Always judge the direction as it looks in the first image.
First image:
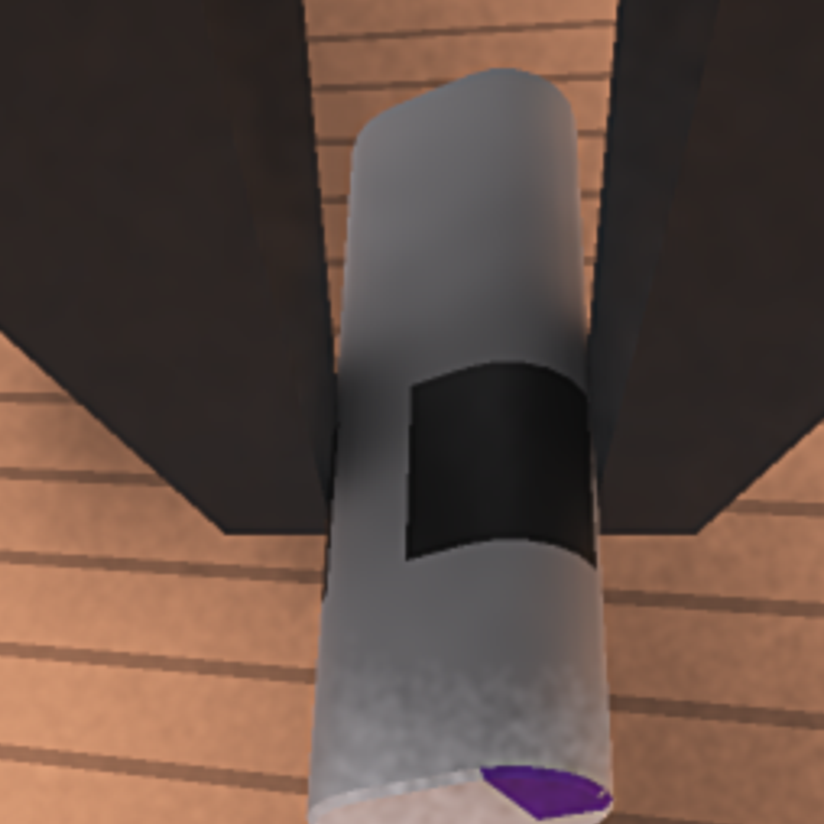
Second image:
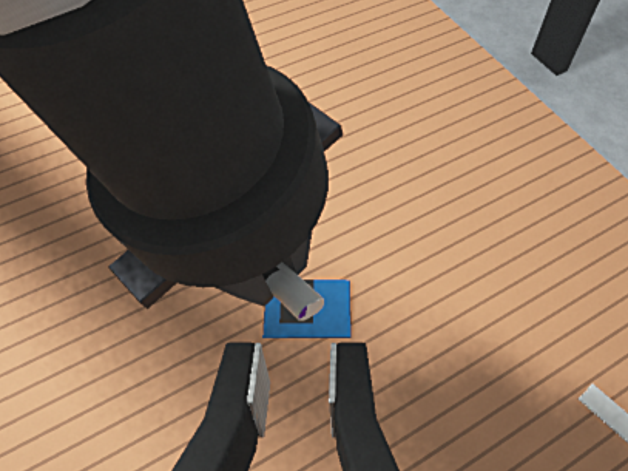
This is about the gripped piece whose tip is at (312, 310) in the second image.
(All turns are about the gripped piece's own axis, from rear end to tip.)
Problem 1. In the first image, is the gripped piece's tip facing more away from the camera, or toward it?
Away
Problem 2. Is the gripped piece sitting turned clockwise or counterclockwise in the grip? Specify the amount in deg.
27.2 degrees counterclockwise
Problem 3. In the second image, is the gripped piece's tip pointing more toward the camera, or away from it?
Toward
